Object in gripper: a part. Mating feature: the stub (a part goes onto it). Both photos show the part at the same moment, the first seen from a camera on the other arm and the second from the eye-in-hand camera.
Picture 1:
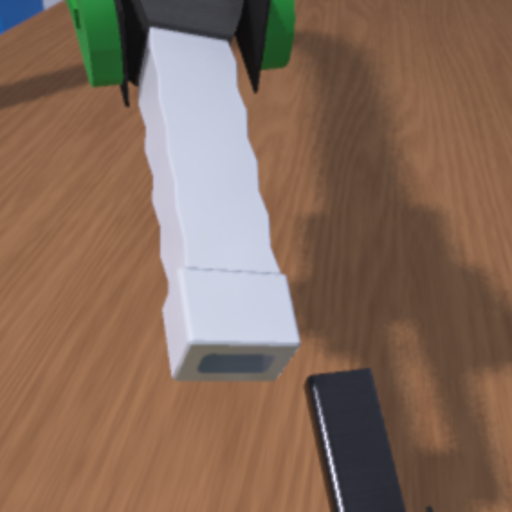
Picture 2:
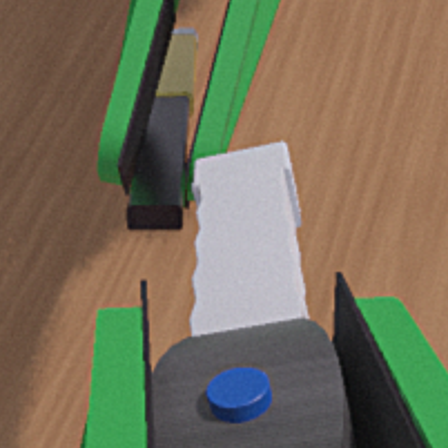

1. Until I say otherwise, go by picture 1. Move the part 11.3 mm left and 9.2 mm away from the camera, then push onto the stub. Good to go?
Not yet. That move goes the wrong way. Swing the part's tail end 3° toward the camera, pivoting on its leading end. Turn it 12° clockwise, as seen from its tail end. Move the part 11.3 mm right and 9.2 mm away from the camera. Then slide it straight on.

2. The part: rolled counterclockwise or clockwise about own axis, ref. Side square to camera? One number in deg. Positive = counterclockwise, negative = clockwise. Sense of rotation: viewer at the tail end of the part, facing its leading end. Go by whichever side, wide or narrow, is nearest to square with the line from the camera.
22

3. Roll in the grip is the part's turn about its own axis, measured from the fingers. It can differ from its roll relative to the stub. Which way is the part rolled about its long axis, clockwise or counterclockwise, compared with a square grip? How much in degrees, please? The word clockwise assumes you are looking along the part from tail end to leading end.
Counterclockwise, 13°
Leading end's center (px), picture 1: [236, 363]
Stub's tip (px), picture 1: [337, 378]
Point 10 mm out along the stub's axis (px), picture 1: [320, 306]
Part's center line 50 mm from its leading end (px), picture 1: [179, 40]
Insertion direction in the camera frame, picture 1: [0.19, 0.94, -0.30]
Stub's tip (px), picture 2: [154, 218]
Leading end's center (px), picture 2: [246, 178]
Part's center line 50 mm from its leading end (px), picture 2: [256, 396]
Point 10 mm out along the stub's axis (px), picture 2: [150, 247]
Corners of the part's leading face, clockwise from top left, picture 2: [194, 159], [285, 140], [297, 196], [208, 214]
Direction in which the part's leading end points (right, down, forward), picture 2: [0.08, -0.42, 0.90]
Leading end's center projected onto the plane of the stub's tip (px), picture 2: [245, 176]
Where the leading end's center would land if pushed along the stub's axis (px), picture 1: [236, 368]

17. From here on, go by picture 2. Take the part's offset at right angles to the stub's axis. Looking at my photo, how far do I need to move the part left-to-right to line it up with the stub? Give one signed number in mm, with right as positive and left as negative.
-12.9 mm

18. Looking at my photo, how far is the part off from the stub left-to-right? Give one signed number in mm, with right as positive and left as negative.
+12.9 mm
